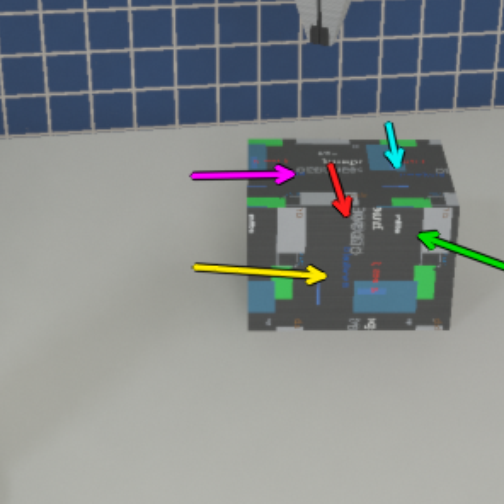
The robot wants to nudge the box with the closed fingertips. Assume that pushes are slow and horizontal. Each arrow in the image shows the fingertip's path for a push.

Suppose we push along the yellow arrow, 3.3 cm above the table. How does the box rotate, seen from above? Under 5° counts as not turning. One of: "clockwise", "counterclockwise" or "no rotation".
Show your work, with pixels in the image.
The push goes from (195, 267) to (322, 276).
In the image, it goes mostly right.
The center of mass is at (346, 232). Projected to the push's height, it's at (346, 237).
The push's line passes below the center of mass.
Pushing right, below the center of mass, turns it counterclockwise.
Answer: counterclockwise
